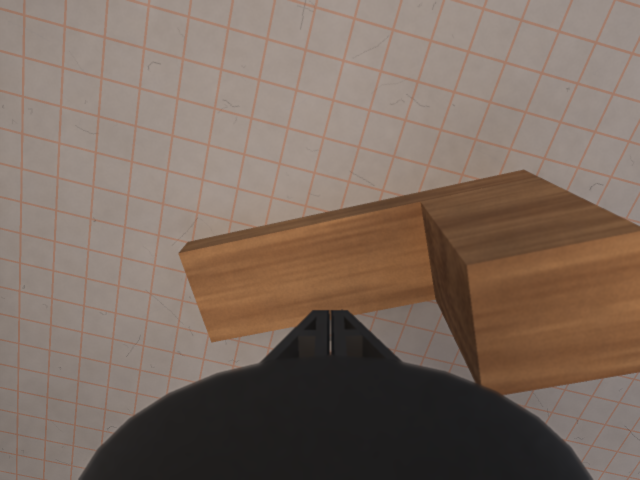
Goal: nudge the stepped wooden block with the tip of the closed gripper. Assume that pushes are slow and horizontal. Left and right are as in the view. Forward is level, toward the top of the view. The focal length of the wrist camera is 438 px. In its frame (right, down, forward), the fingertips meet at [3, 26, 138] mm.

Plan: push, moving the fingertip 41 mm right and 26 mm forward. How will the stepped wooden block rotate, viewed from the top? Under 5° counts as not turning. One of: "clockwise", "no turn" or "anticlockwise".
clockwise

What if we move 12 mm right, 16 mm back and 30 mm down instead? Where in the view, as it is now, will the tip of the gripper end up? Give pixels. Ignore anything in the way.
[358, 319]

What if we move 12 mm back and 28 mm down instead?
[329, 311]
